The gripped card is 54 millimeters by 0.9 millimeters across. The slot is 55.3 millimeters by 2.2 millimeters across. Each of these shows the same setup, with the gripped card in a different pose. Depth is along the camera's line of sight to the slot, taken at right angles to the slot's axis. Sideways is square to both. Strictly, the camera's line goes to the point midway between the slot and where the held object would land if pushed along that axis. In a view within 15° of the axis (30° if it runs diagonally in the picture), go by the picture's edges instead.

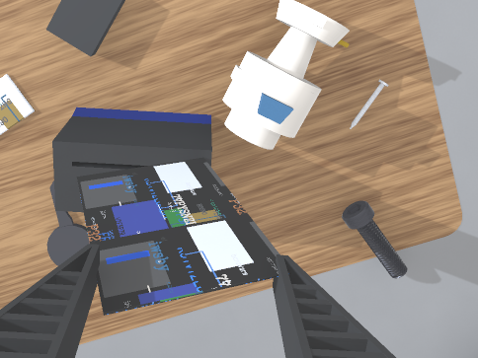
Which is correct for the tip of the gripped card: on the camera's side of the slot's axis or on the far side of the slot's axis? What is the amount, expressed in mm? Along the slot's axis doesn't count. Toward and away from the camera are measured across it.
camera's side, 4.6 mm

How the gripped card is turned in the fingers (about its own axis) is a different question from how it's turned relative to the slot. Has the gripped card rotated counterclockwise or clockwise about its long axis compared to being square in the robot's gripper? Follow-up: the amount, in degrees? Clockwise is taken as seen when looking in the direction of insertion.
counterclockwise, 5°

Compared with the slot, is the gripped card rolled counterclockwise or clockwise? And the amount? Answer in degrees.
counterclockwise, 5°
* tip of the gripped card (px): (142, 167)
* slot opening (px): (135, 167)
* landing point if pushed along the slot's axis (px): (144, 160)
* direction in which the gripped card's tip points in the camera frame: [-0.28, -0.36, 0.89]

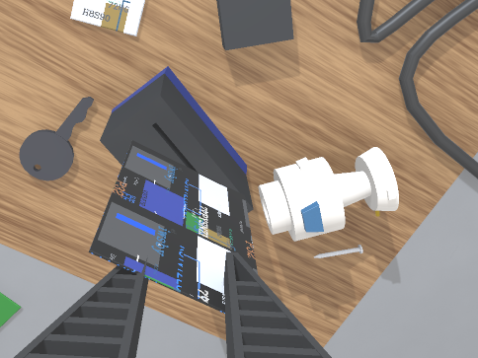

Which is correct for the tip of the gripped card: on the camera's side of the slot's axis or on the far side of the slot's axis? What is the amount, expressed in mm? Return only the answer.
camera's side, 4.9 mm

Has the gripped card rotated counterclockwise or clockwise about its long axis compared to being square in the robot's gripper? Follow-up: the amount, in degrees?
clockwise, 25°

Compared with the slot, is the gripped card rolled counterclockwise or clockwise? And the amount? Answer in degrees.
counterclockwise, 25°
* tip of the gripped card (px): (189, 168)
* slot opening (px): (192, 170)
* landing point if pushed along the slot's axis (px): (189, 160)
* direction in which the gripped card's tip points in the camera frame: [0.02, -0.35, 0.94]

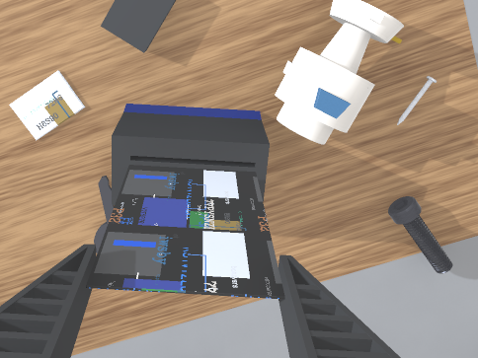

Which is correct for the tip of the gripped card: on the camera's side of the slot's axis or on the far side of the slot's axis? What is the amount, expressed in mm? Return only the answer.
0.0 mm

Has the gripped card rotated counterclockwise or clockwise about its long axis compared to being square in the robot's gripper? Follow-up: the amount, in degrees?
0°

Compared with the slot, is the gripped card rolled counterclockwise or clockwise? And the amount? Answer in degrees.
0°
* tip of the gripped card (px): (192, 169)
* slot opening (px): (192, 161)
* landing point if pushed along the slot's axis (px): (192, 161)
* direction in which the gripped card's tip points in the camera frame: [0.02, -0.35, 0.94]

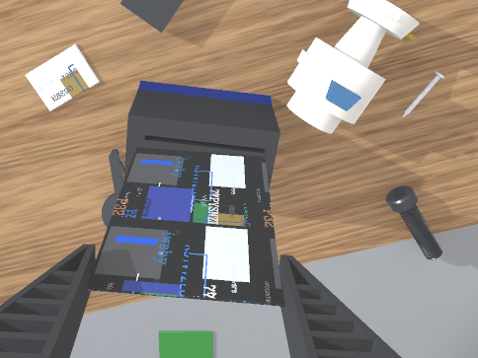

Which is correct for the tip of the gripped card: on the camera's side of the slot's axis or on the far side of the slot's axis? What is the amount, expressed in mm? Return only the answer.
camera's side, 4.8 mm

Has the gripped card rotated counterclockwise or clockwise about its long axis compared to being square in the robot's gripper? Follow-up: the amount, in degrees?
0°

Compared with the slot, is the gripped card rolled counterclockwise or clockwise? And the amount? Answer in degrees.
counterclockwise, 3°
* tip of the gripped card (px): (200, 152)
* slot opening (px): (205, 144)
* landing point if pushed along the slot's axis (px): (201, 134)
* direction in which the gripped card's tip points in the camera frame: [0.06, -0.45, 0.89]

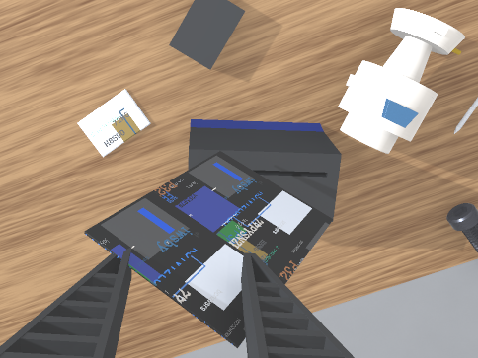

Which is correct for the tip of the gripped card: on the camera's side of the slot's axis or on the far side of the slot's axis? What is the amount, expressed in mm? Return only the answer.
camera's side, 3.8 mm

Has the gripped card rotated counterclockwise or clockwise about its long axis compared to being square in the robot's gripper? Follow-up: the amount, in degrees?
clockwise, 18°

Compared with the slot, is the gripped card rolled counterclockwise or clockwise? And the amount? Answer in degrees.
clockwise, 20°
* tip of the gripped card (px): (274, 184)
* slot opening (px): (266, 172)
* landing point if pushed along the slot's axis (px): (267, 164)
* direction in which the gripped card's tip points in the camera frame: [0.50, -0.27, 0.82]

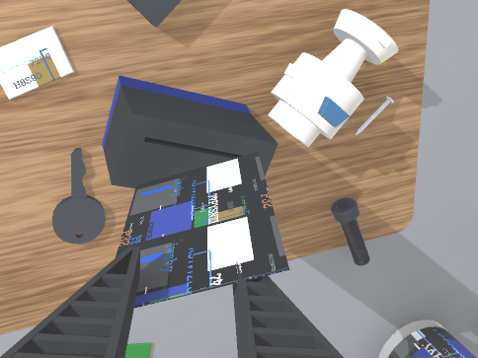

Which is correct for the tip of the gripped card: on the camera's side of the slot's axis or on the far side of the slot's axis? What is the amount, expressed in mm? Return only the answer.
far side, 1.6 mm

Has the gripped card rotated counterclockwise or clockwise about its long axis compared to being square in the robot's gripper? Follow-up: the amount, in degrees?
counterclockwise, 20°

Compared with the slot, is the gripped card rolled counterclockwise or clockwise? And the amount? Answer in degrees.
counterclockwise, 35°
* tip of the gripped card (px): (196, 169)
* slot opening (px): (204, 150)
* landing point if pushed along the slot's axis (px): (192, 161)
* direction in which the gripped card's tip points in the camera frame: [0.02, -0.35, 0.94]

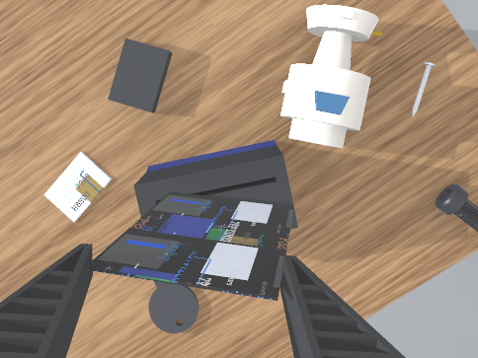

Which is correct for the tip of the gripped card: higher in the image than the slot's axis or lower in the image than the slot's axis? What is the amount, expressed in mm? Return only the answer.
lower, 1.2 mm

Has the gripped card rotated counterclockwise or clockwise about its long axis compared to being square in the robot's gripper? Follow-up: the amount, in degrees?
0°

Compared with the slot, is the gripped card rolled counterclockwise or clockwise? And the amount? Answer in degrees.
clockwise, 16°
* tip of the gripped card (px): (230, 199)
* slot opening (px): (215, 191)
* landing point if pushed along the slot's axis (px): (230, 194)
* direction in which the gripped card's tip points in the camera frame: [0.24, -0.16, 0.96]

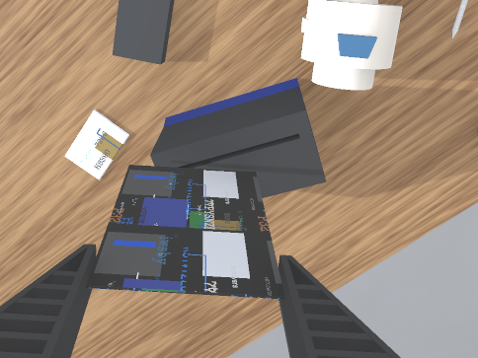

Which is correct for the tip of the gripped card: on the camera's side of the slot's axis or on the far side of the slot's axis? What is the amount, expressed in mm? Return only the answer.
far side, 8.9 mm

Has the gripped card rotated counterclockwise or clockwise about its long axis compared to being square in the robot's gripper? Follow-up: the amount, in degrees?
0°

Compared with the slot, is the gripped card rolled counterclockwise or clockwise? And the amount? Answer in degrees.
clockwise, 22°
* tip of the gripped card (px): (192, 169)
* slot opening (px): (235, 153)
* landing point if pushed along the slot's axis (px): (193, 164)
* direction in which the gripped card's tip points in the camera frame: [0.02, -0.35, 0.94]
